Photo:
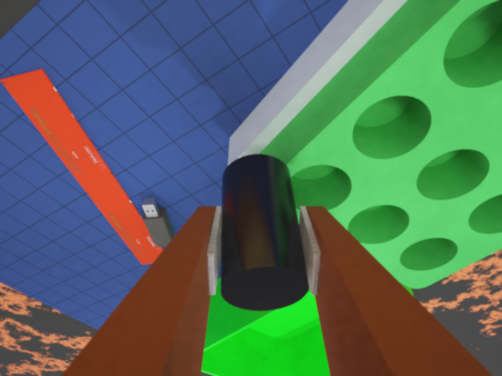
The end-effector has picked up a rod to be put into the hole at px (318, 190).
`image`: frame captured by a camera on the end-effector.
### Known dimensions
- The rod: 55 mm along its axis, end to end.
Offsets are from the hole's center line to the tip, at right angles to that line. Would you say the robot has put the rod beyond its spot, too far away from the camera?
No
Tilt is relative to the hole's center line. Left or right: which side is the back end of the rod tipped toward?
Right
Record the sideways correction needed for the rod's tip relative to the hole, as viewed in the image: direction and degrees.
Right, 2°
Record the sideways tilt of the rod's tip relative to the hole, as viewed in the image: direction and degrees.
Left, 2°
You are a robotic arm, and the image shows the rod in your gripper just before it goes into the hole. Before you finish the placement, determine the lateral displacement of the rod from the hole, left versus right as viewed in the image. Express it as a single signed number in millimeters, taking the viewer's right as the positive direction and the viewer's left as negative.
-27.6 mm
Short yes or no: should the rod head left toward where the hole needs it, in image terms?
No
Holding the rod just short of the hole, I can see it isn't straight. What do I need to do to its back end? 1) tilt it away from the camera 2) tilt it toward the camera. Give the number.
2
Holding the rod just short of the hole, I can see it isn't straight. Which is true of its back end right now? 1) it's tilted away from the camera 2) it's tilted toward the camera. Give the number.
1
